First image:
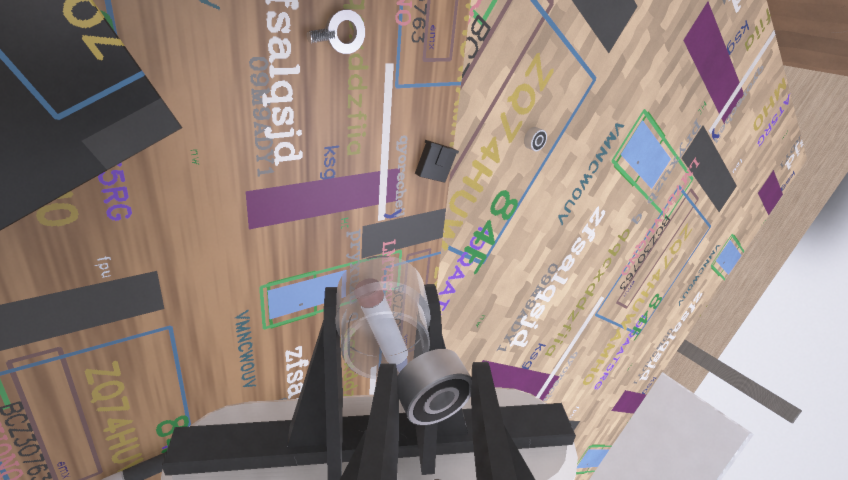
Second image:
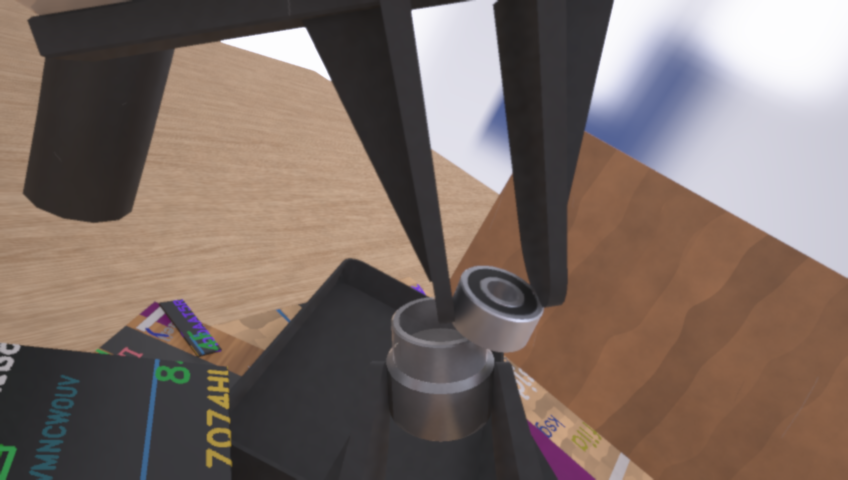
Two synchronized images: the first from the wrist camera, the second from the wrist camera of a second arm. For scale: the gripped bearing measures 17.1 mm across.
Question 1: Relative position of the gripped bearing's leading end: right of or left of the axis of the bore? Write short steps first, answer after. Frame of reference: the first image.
Leading end at (427, 374), bore at (386, 348)
Gap along the axis ≈ 3.0 mm
Pushed straight in, it lands at (425, 365)
Its miss has a component of 37.1 px right
Scale that way ≈ 4.17 px/mm
Offset = 37.1 / 4.17 = 8.9 mm
=> Right

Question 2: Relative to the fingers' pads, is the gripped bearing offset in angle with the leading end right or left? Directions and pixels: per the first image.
Left

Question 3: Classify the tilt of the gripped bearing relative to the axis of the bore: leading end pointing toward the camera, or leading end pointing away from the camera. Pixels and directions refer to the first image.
Toward

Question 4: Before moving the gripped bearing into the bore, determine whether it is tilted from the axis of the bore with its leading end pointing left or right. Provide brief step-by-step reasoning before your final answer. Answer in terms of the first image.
Leading end at (427, 374)
10 mm back along its center line: (446, 408)
If it were straight, that would be at (433, 406)
The difference has a component of 12.7 px right
At about 4.46 px/mm, that's 12.7 / 4.46 = 2.8 mm
Its tail end leans asin(2.8 / 10) = 16° that way, so its leading end points left
=> Left

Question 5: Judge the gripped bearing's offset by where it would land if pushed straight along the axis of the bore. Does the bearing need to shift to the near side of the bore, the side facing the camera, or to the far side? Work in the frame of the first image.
near

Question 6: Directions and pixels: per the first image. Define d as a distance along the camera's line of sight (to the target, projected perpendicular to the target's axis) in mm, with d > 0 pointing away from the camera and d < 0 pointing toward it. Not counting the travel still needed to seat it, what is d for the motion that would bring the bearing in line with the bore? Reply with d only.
-7.5
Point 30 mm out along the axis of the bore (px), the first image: (395, 457)
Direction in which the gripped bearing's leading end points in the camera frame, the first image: [-0.41, -0.57, 0.71]
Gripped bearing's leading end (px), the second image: (488, 321)
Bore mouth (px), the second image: (439, 318)
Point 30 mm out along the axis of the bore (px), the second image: (439, 184)
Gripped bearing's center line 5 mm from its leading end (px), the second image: (497, 302)
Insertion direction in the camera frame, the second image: [0.02, 0.93, 0.37]
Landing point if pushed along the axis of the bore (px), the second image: (488, 334)
